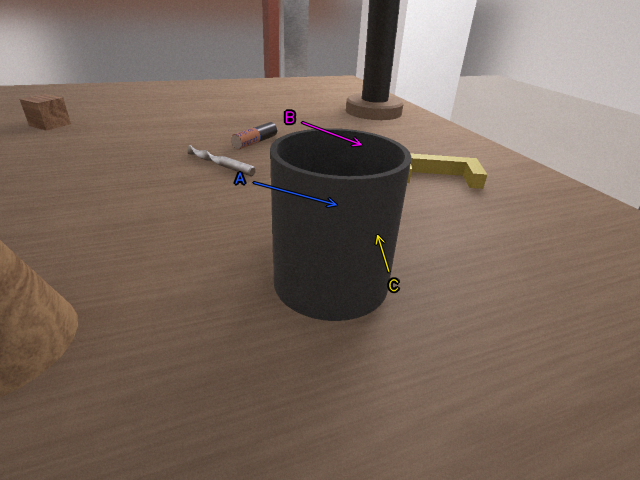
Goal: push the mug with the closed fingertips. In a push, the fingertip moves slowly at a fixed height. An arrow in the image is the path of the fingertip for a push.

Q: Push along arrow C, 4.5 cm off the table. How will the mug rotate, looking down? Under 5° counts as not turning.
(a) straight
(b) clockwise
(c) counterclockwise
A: c
